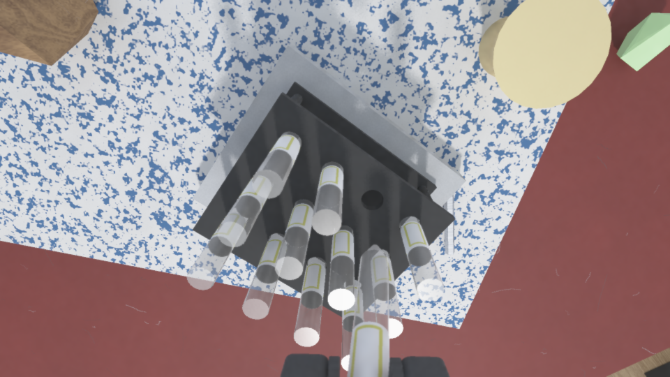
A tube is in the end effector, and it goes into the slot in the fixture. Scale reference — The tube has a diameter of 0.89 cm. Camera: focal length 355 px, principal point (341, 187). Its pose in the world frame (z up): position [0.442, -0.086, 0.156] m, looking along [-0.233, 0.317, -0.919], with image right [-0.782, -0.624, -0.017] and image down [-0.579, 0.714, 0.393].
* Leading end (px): (375, 247)
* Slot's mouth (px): (372, 200)
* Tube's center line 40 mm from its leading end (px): (370, 342)
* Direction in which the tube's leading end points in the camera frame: [0.11, -0.41, 0.91]
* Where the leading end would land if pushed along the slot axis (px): (369, 205)
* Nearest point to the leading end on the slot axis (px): (378, 241)
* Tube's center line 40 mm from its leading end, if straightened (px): (386, 340)
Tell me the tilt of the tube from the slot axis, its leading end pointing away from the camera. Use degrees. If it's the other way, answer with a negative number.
0
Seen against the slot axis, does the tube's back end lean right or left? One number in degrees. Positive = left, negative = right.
6
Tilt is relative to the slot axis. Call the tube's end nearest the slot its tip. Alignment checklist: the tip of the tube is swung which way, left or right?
right
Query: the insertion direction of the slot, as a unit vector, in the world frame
[0.00, 0.00, -1.00]
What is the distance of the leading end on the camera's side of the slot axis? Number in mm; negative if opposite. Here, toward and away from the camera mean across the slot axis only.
-2
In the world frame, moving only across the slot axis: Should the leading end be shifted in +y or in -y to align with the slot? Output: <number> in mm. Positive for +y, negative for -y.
-3
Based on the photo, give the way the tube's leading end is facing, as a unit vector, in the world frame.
[-0.06, -0.08, -1.00]
